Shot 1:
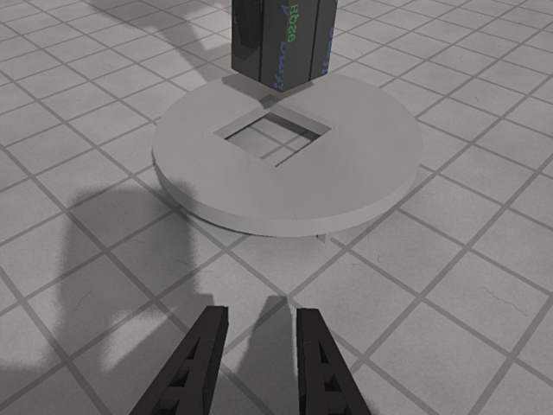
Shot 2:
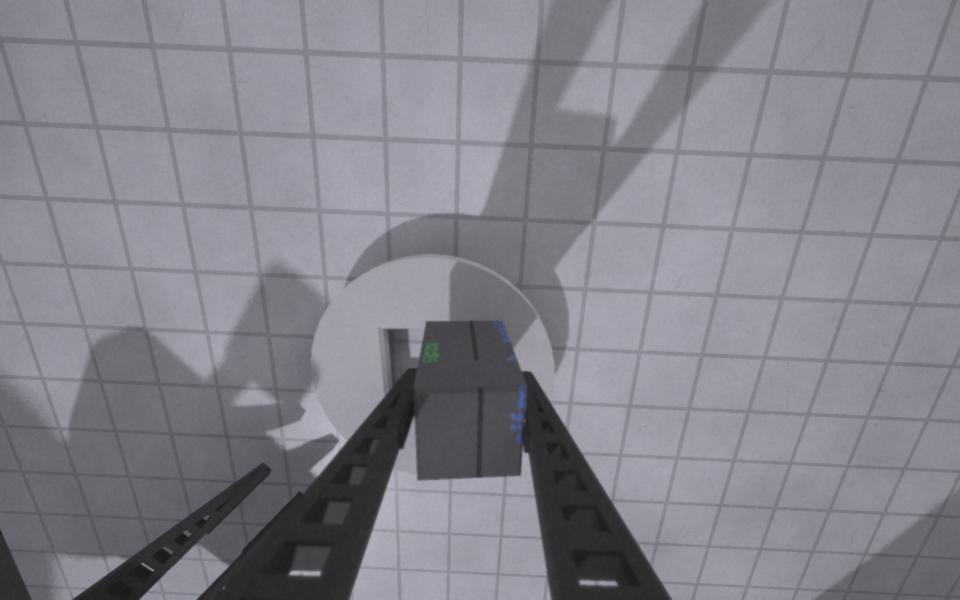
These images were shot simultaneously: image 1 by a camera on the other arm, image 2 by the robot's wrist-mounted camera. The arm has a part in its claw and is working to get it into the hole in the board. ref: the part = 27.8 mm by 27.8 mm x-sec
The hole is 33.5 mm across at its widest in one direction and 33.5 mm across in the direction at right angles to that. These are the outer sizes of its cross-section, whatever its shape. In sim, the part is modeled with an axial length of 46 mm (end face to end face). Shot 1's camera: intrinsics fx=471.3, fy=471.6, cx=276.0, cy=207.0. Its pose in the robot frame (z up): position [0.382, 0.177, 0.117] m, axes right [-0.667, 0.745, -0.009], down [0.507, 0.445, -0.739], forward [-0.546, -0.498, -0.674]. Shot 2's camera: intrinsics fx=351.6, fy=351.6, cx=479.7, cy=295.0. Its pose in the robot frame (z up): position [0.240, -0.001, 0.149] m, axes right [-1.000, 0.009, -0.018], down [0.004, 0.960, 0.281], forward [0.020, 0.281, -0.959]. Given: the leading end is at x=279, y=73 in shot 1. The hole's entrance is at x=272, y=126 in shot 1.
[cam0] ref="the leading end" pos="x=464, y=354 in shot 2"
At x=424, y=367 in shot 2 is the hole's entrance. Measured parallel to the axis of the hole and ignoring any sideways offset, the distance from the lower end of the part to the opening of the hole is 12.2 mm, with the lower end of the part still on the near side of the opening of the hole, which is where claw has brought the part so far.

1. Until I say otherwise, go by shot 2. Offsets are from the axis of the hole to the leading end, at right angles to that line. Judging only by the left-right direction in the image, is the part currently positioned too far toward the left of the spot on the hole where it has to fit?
No
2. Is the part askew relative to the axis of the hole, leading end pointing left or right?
Left
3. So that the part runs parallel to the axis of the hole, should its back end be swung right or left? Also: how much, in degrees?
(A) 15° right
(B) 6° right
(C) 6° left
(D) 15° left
C
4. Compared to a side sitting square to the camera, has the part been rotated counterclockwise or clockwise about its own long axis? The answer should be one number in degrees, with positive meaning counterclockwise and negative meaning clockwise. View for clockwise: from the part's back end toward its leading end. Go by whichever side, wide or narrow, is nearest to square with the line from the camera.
-4
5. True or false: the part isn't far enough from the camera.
True
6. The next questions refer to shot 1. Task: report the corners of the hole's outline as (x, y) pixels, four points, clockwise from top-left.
x=211, y=129, x=269, y=96, x=332, y=124, x=275, y=163
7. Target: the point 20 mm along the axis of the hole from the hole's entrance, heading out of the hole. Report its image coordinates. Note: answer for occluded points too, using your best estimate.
x=271, y=79
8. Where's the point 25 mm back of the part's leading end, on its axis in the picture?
x=284, y=9
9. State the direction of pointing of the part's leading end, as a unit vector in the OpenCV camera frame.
[-0.07, 0.77, 0.63]
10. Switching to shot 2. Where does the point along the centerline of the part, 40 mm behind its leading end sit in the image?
x=469, y=421
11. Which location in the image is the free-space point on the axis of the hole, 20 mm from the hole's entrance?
x=415, y=393
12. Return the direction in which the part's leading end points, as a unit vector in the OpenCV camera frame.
[-0.08, -0.30, 0.95]
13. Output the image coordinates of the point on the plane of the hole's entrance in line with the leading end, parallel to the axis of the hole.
x=466, y=341
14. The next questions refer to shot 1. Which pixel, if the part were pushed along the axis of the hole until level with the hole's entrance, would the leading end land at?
x=279, y=99
